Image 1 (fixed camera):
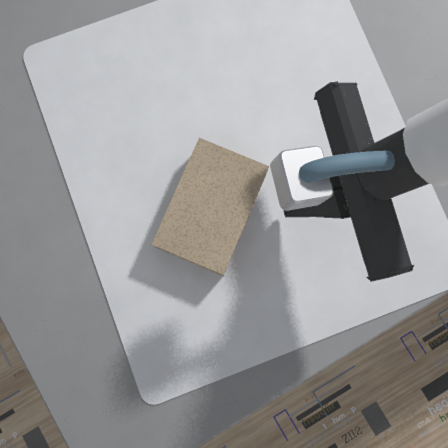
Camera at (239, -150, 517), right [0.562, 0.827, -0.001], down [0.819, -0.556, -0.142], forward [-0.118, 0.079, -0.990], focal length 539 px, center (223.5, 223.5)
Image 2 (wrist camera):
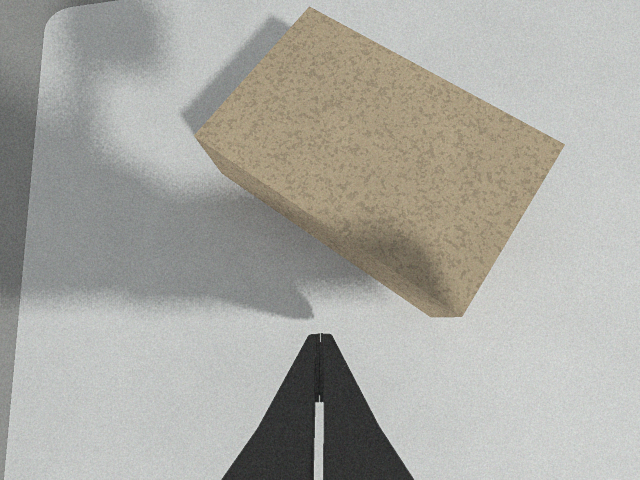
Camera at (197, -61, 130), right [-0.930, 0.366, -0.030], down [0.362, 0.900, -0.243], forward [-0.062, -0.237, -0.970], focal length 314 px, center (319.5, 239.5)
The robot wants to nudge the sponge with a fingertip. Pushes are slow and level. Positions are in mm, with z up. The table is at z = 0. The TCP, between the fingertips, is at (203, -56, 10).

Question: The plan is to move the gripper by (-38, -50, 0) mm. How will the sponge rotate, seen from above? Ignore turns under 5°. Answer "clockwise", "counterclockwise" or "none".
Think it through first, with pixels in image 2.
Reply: The push goes from (320, 337) to (361, 183).
In image 2, it goes mostly up.
The center of mass is at (369, 161). Projected to the push's height, it's at (368, 167).
The push's line passes through the center of mass.
Pushing up, through the center of mass, slides it with almost no turn.
Answer: none
